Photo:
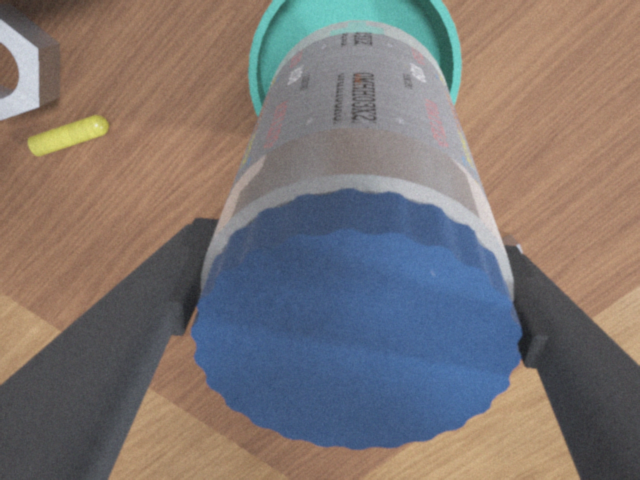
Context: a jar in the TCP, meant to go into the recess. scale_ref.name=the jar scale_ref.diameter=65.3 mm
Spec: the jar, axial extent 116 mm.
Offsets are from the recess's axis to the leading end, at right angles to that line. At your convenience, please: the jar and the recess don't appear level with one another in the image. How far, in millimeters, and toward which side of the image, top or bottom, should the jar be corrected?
Toward the top, 10.0 mm

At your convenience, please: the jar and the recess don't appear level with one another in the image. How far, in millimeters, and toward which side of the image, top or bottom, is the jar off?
Toward the bottom, 10.0 mm

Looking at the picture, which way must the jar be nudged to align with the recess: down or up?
Up

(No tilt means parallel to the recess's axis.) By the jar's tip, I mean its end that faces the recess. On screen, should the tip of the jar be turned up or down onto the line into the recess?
down

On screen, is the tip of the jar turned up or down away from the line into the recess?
up

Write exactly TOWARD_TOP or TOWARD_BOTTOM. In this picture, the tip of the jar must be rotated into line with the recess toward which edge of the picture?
TOWARD_BOTTOM

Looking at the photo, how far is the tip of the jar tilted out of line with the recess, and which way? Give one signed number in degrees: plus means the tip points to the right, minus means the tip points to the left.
6°
